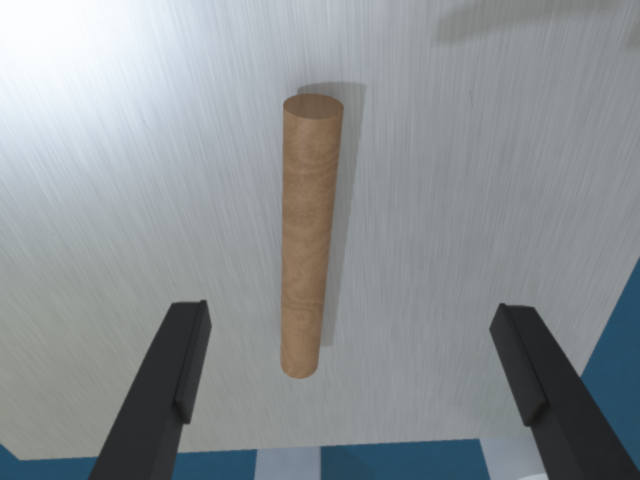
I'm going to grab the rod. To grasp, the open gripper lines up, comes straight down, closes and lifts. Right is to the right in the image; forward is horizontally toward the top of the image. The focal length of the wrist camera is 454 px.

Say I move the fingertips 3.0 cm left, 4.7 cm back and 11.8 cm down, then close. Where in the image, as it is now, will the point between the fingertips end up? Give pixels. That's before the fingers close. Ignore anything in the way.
[275, 195]

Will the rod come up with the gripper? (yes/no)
yes

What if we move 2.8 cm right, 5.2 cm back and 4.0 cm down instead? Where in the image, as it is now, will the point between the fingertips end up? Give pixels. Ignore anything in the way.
[414, 321]

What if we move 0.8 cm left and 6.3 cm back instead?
[318, 440]

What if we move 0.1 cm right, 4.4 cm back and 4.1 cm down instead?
[343, 308]

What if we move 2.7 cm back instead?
[347, 377]

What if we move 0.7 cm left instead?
[321, 314]

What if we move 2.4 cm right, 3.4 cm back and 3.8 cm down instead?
[410, 295]

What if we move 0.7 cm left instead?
[321, 314]
